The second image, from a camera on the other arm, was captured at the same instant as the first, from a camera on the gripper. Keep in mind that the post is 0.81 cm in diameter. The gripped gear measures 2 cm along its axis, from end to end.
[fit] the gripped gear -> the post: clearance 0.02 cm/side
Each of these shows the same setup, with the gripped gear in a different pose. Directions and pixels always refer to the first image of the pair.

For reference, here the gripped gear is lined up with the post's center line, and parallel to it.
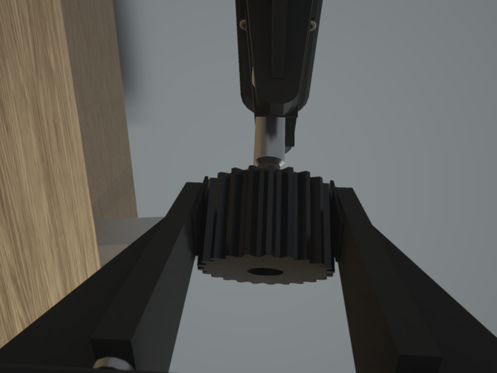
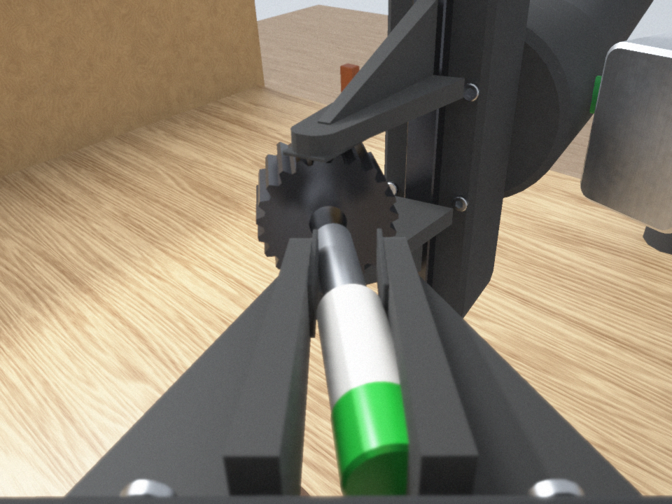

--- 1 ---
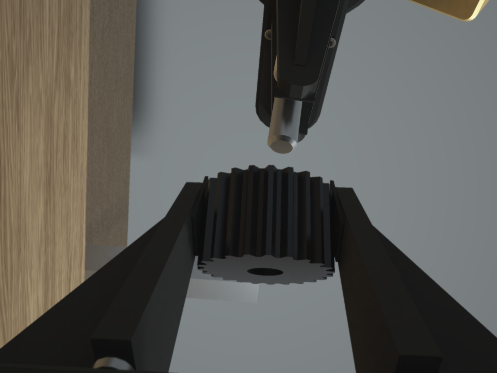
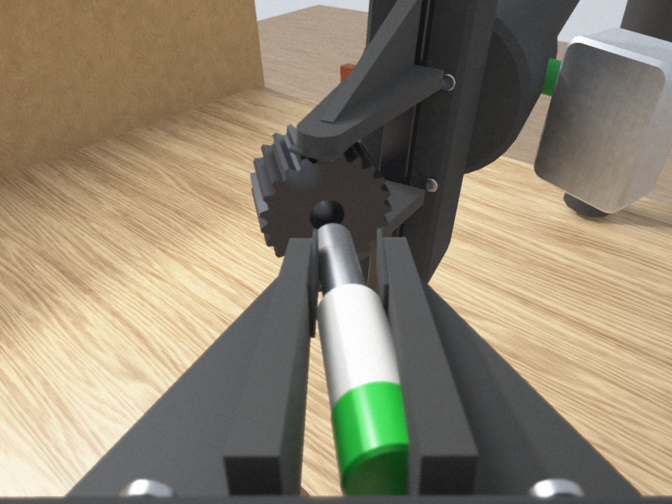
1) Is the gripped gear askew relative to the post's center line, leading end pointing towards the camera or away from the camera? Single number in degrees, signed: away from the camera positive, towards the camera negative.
-7
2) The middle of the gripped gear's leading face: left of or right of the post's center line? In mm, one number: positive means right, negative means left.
-1.7
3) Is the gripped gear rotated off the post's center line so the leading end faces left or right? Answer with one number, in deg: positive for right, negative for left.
-6
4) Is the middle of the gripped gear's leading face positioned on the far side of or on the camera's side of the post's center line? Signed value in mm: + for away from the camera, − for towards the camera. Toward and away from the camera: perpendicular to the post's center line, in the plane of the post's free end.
-0.6
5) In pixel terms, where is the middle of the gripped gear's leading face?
(267, 193)
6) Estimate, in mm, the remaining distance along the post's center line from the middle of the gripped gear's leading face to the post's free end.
15.0 mm

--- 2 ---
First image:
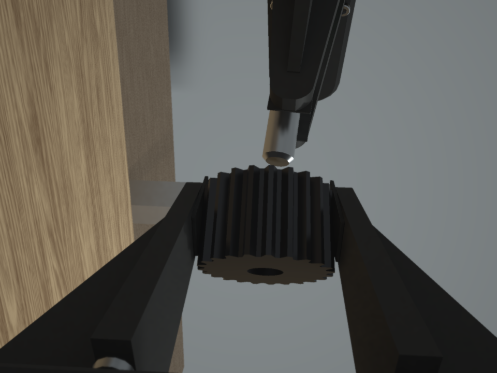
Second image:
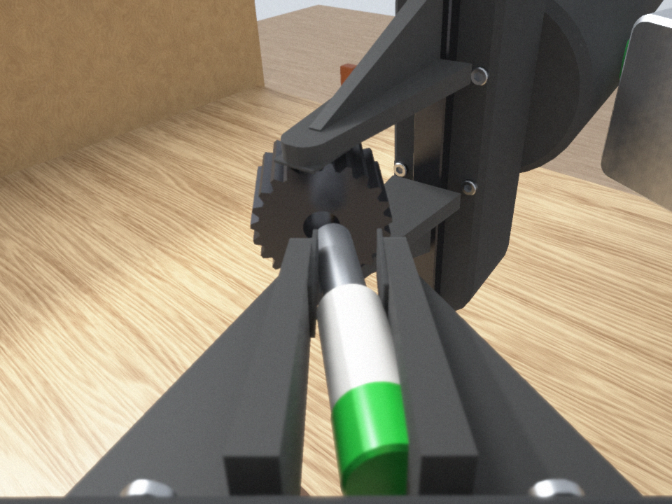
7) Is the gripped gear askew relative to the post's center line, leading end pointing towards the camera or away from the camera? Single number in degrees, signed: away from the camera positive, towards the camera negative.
4
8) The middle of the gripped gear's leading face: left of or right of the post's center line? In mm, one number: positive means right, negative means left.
-1.2
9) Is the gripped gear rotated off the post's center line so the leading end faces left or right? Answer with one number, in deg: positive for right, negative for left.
-6
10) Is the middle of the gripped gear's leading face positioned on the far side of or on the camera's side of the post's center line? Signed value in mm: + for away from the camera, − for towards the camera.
1.5
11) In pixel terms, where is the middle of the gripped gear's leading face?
(267, 193)
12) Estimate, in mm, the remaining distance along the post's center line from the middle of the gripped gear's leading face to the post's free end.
8.2 mm

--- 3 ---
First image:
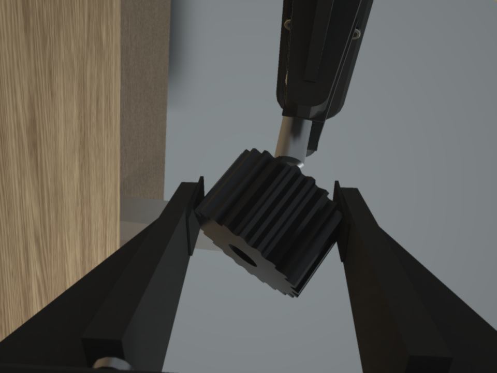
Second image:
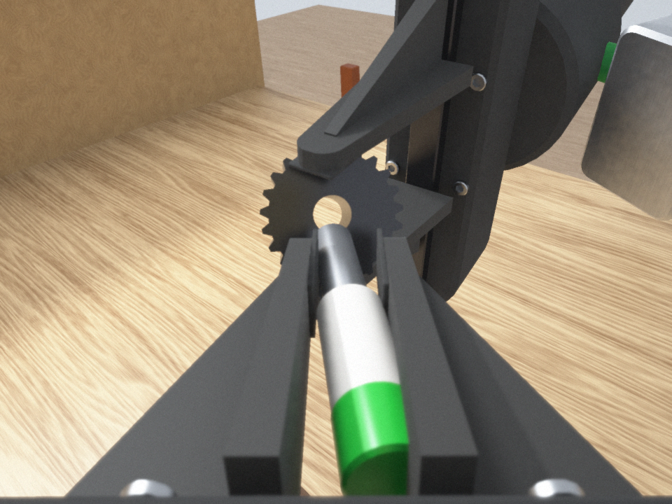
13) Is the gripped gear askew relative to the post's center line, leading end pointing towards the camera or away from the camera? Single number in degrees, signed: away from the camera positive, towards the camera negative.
-1
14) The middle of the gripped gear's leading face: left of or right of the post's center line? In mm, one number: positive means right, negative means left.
2.0
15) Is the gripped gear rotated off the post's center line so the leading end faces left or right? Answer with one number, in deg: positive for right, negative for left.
25
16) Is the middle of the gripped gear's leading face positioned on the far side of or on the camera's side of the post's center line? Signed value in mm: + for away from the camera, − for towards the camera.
-1.1
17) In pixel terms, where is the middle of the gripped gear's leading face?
(290, 193)
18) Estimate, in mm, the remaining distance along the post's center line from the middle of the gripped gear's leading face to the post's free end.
7.5 mm
